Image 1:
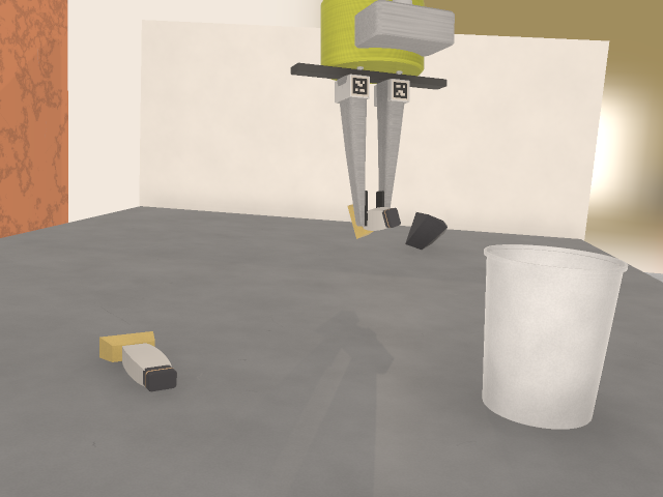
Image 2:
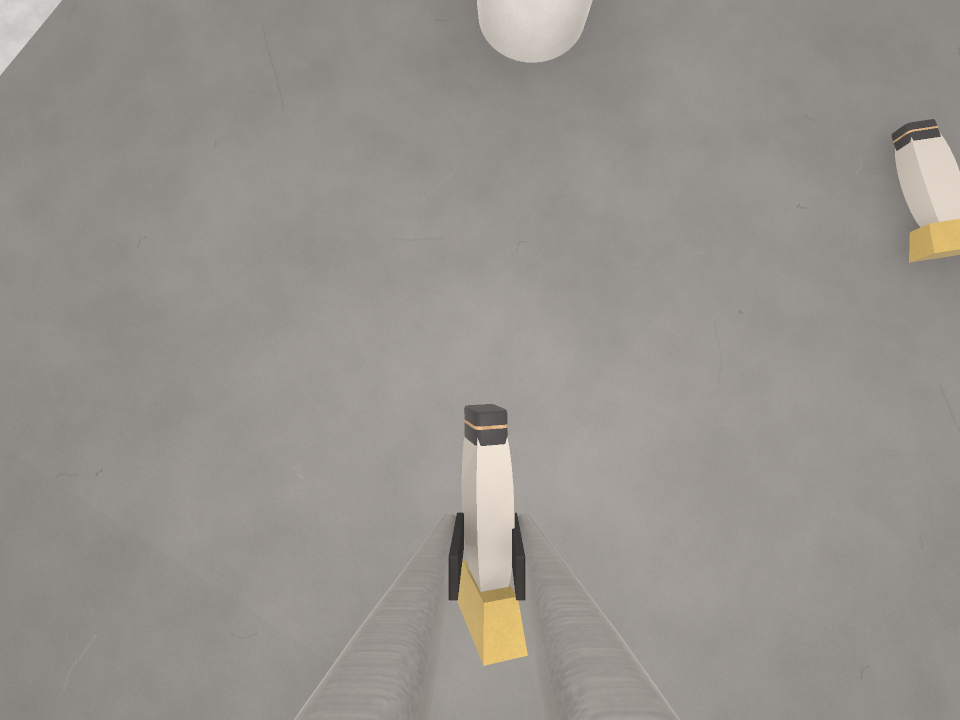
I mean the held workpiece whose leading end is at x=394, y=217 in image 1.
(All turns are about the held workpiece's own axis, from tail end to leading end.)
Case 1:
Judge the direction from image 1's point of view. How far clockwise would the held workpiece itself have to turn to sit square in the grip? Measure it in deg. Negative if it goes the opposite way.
17
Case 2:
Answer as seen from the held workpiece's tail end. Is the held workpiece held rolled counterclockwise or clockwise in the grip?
clockwise
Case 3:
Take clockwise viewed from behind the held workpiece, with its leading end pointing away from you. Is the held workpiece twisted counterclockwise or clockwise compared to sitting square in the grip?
clockwise
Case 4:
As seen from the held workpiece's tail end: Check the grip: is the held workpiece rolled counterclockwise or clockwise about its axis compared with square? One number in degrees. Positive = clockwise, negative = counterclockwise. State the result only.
17
